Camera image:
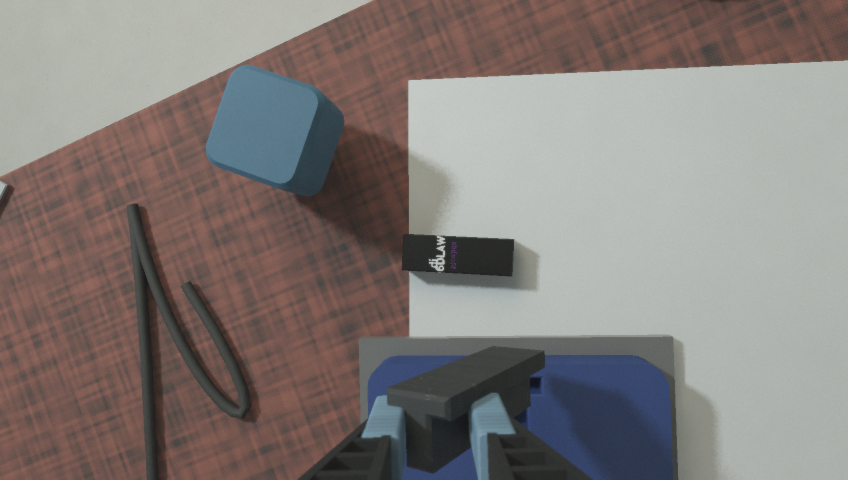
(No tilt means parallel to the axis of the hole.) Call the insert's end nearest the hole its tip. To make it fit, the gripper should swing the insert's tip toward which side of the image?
Left
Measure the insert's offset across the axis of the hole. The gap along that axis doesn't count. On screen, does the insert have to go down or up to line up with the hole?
Down
